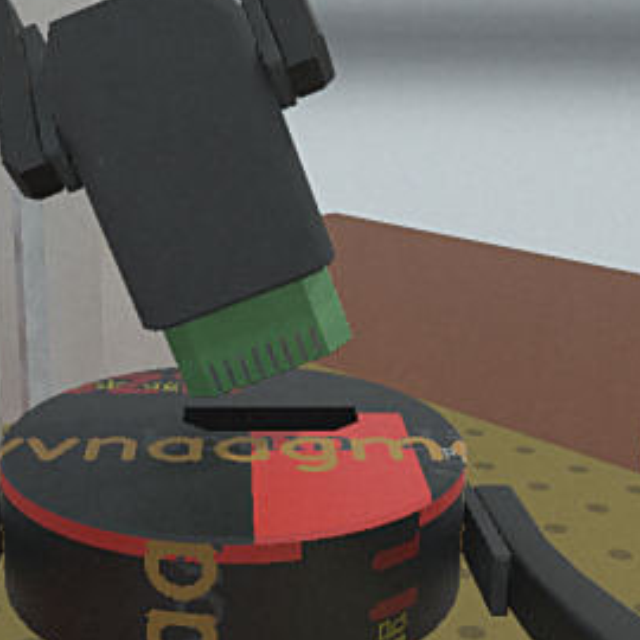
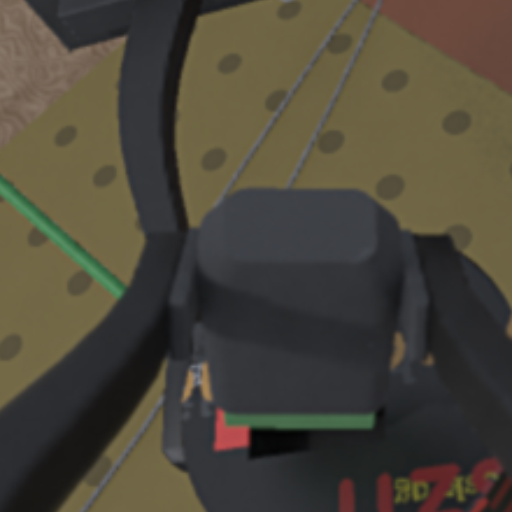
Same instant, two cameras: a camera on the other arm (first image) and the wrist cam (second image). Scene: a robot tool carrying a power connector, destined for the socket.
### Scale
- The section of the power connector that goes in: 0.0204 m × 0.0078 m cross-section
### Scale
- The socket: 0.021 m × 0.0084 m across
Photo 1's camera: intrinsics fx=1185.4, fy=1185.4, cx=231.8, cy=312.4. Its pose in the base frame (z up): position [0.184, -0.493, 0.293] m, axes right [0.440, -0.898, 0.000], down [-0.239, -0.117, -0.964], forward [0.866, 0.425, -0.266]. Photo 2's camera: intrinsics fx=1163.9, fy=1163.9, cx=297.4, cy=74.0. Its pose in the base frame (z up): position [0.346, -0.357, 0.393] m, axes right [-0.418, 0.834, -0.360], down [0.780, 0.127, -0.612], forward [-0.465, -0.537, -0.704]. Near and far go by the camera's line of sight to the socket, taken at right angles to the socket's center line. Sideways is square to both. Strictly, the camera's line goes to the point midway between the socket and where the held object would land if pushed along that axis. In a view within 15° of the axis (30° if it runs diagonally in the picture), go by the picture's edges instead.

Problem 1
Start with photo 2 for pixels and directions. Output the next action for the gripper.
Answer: Swing the power connector's back end 16° left and 14° away from the camera, pivoting on its leading end. Then guide it straight in.
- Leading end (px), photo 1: [271, 366]
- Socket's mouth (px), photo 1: [270, 418]
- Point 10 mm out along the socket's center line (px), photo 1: [271, 339]
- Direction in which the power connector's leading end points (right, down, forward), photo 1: [0.36, 0.90, 0.24]
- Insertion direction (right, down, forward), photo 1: [0.00, 0.96, 0.27]
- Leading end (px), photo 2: [298, 401]
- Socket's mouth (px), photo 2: [315, 421]
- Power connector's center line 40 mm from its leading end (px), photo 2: [299, 250]
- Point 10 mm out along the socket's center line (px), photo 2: [290, 392]
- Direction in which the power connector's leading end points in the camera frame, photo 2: [0.00, 0.65, 0.76]
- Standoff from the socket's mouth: 7 mm
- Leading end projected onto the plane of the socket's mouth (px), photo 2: [315, 421]
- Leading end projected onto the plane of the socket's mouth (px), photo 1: [270, 419]
